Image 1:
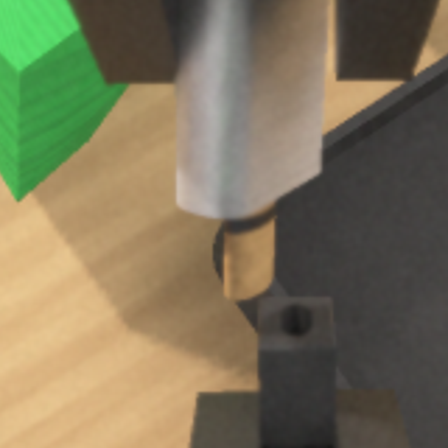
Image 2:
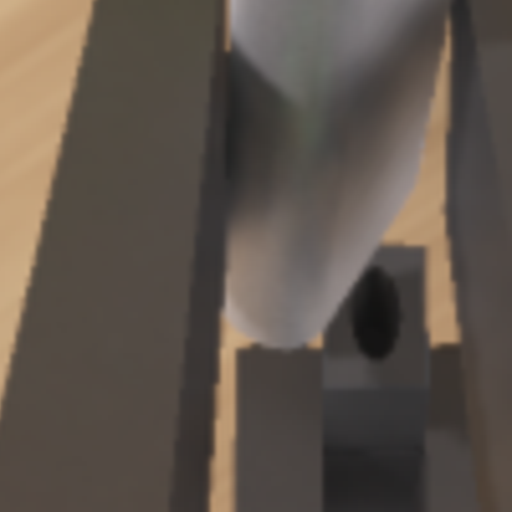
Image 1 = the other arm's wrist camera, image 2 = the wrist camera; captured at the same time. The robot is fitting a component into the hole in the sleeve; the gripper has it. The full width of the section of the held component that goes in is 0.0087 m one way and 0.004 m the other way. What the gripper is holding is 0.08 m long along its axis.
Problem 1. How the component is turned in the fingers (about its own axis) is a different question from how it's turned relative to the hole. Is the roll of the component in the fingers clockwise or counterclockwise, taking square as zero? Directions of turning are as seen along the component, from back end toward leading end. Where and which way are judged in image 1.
clockwise
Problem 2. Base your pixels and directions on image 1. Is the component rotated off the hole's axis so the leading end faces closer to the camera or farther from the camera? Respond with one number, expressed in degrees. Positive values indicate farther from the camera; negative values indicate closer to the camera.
+1.2
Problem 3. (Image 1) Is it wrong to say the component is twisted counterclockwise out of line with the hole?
Yes
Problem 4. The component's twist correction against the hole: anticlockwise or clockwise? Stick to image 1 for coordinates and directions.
The twist correction is anticlockwise.
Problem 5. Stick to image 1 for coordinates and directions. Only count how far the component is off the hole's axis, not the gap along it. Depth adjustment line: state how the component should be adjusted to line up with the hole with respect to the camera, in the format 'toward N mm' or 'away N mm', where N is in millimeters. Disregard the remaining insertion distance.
away 1 mm
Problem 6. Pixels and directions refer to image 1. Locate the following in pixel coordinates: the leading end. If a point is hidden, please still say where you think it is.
(248, 287)
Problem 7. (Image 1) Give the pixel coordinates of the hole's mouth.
(296, 319)
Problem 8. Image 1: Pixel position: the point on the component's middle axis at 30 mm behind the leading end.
(255, 18)
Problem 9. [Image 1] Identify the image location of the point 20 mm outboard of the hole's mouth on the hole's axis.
(295, 154)
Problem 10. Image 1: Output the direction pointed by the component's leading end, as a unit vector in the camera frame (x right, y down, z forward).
[-0.04, 0.84, 0.54]
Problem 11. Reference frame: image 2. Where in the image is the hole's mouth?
(376, 313)
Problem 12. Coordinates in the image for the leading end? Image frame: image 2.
(312, 298)
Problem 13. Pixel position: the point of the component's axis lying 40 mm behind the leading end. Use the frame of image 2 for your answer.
(343, 49)
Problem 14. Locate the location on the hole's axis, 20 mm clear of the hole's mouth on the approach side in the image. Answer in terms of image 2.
(383, 202)
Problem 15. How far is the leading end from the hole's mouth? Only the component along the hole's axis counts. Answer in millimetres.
5 mm
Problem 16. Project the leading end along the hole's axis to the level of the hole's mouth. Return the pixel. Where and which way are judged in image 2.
(312, 322)
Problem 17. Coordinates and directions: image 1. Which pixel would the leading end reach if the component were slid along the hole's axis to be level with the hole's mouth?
(249, 323)
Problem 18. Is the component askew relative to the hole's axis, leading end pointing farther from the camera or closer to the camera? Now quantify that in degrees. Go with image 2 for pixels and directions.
farther, 1.1°
